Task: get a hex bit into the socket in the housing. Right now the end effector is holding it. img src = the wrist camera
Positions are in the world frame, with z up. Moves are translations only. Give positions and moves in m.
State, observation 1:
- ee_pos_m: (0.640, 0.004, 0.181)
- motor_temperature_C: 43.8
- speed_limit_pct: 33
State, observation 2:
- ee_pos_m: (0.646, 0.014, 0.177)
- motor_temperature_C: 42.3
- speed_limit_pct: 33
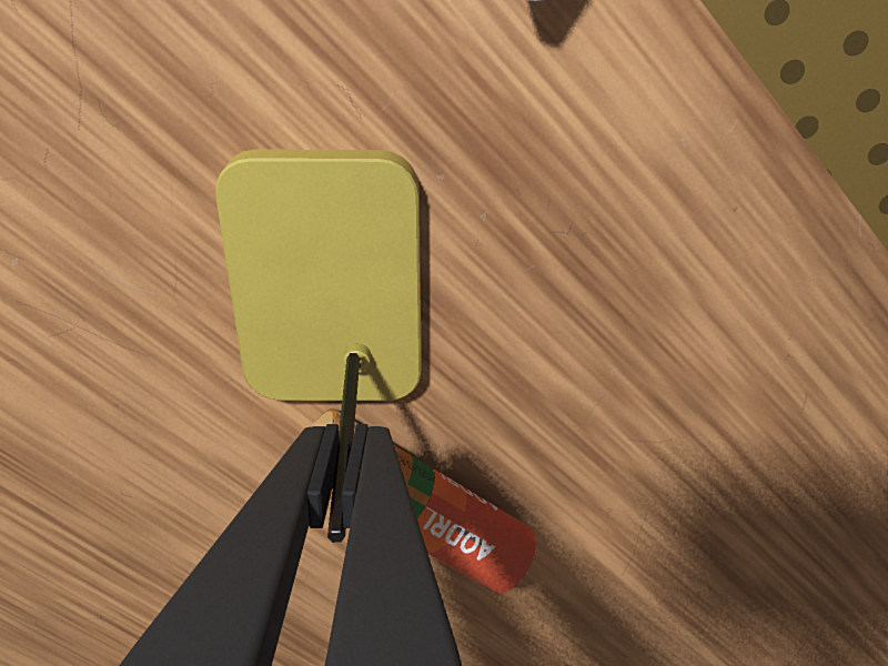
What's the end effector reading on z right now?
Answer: 0.177
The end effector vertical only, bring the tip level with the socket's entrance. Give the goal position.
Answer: (0.646, 0.014, 0.173)
